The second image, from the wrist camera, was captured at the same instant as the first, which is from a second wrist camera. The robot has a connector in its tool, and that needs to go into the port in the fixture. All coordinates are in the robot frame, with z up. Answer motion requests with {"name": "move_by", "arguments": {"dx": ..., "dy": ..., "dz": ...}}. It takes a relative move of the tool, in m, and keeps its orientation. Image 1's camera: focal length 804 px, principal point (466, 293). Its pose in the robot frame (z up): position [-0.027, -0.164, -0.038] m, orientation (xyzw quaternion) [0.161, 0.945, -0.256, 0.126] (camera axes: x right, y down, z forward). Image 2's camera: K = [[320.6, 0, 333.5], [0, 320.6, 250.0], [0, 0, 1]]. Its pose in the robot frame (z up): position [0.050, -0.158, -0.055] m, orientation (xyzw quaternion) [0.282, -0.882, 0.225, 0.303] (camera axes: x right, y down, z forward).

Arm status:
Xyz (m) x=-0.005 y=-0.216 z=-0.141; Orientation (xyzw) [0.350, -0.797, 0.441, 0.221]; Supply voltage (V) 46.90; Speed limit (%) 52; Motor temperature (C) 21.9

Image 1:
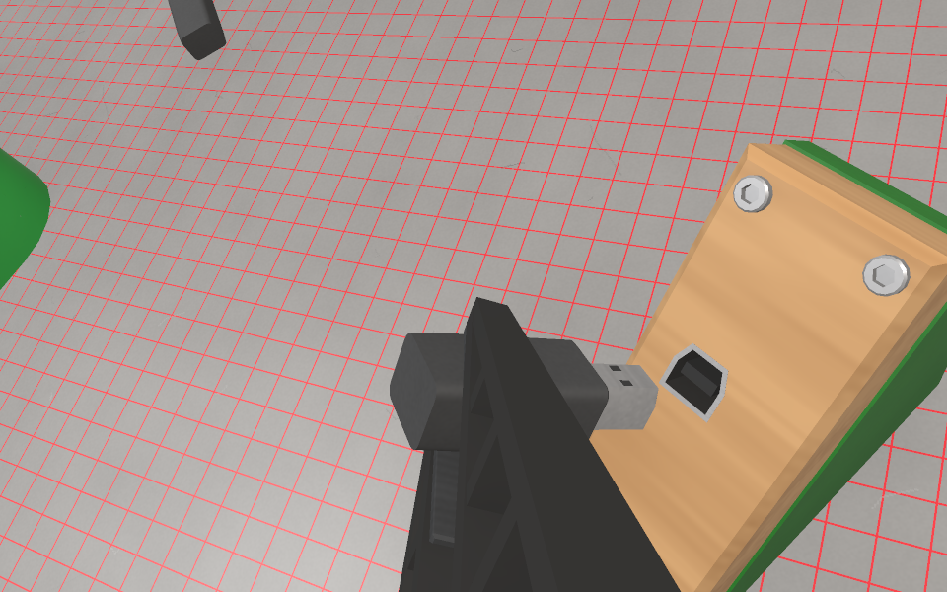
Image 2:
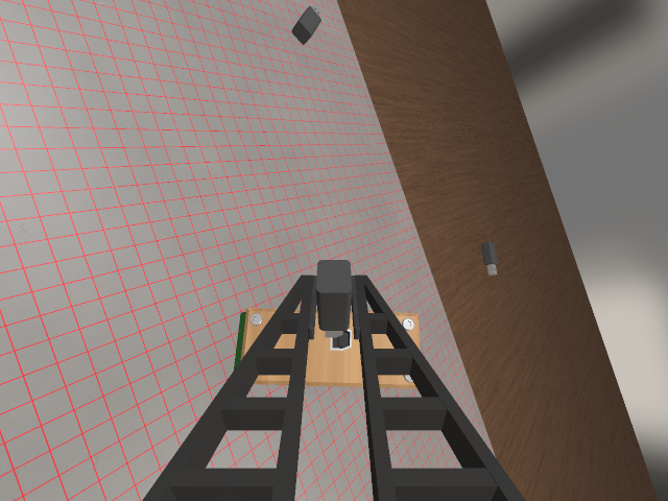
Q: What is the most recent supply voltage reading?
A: 46.90 V
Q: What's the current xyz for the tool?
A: x=-0.005 y=-0.216 z=-0.141
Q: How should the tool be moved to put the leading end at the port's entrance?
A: {"name": "move_by", "arguments": {"dx": -0.009, "dy": -0.001, "dz": -0.005}}
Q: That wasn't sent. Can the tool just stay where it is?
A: {"name": "move_by", "arguments": {"dx": 0.000, "dy": 0.000, "dz": 0.000}}
